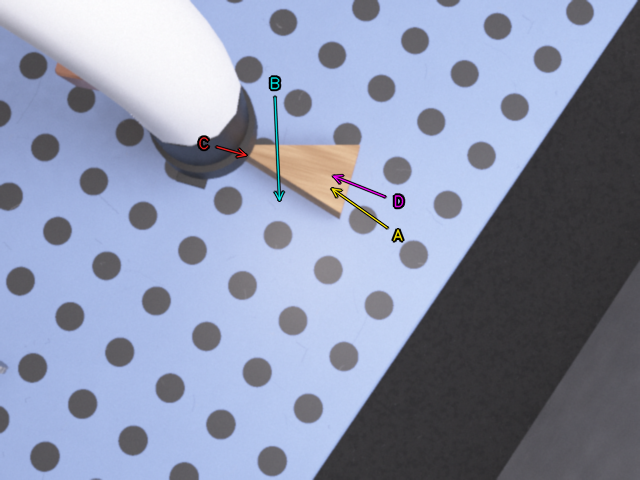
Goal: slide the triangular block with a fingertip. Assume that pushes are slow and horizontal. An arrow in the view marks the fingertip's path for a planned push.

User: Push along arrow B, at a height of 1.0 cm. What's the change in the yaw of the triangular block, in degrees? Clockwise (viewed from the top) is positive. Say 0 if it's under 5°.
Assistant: -54
